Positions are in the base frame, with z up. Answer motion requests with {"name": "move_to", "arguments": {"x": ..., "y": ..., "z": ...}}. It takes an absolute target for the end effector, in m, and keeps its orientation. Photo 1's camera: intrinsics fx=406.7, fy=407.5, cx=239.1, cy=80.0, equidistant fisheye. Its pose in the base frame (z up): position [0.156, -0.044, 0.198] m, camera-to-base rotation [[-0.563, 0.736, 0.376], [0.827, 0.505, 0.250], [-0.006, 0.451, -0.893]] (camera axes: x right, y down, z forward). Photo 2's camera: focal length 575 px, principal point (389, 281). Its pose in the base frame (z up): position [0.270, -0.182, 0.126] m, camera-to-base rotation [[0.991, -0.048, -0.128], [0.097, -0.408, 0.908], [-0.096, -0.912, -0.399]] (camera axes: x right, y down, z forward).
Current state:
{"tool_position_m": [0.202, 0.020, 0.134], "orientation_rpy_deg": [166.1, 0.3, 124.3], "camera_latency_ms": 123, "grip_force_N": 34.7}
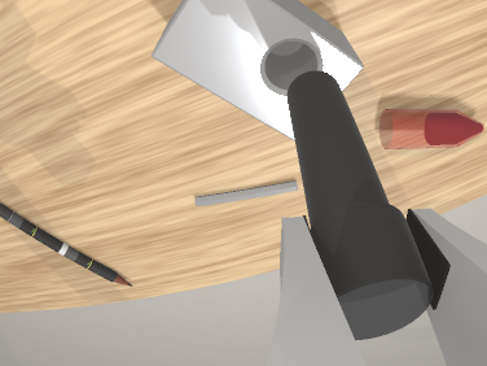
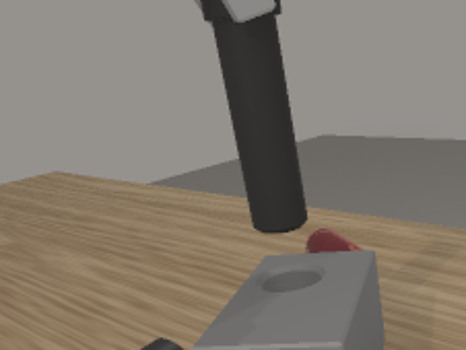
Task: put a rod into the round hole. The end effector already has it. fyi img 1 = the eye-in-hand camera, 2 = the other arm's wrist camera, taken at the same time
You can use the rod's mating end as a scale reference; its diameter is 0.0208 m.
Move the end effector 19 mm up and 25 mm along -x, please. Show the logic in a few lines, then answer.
Now at [0.202, 0.020, 0.134]
Move by [-0.025, 0.000, 0.019]
x: 0.202 - 0.025 = 0.177
y: 0.020 + 0.000 = 0.020
z: 0.134 + 0.019 = 0.153
So: {"name": "move_to", "arguments": {"x": 0.177, "y": 0.020, "z": 0.153}}
